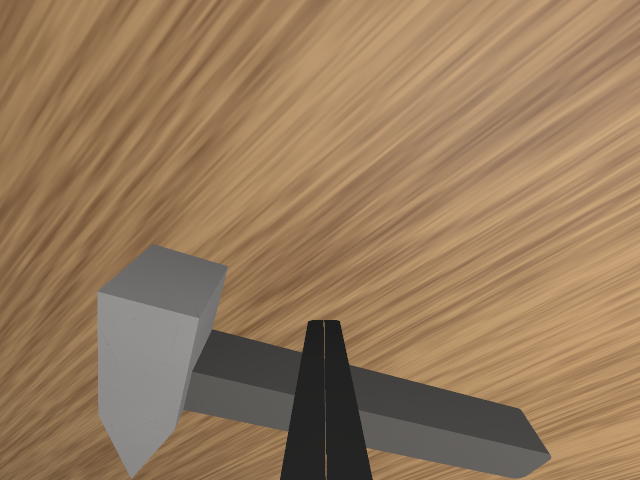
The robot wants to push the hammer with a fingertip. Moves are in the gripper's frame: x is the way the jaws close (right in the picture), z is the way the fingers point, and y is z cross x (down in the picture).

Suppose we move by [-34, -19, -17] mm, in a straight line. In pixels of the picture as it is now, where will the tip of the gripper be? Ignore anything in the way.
[196, 322]

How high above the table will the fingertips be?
40 mm

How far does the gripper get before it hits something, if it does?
All the way
